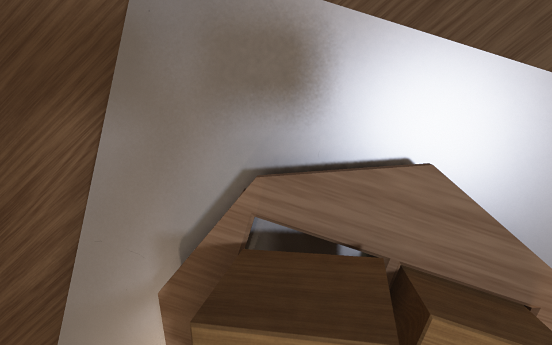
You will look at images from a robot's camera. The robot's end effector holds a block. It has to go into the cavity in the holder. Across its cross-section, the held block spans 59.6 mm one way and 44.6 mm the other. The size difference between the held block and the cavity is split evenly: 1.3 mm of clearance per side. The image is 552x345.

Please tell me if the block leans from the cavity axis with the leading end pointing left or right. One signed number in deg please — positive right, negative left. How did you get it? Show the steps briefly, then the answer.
Leading end at (310, 299)
20 mm back along its center line: (304, 327)
If it were straight, that would be at (311, 327)
The difference has a component of 6.8 px left
At about 2.61 px/mm, that's 6.8 / 2.61 = 2.6 mm
Its rear end leans asin(2.6 / 20) = 7° that way, so its leading end points right
=> 7

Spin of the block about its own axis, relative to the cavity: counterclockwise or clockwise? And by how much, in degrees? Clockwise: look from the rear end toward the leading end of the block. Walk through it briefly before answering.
Across its leading end, its midline runs from (247, 293) to (379, 305)
Matched to the cavity, that would run from (249, 275) to (374, 325)
So it's rolled about 19° counterclockwise
=> 19° counterclockwise

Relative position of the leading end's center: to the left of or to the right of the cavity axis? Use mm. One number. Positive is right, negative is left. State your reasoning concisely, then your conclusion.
Leading end at (310, 299), cavity at (302, 284)
Gap along the axis ≈ 10.4 mm
Pushed straight in, it lands at (310, 288)
Its miss has a component of 7.7 px right
Scale that way ≈ 2.15 px/mm
Offset = 7.7 / 2.15 = 3.6 mm
=> 3.6

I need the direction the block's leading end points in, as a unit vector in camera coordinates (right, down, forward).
[0.21, -0.22, 0.95]

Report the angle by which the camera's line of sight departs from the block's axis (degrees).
32

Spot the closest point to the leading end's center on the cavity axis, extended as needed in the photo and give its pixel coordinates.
(302, 296)
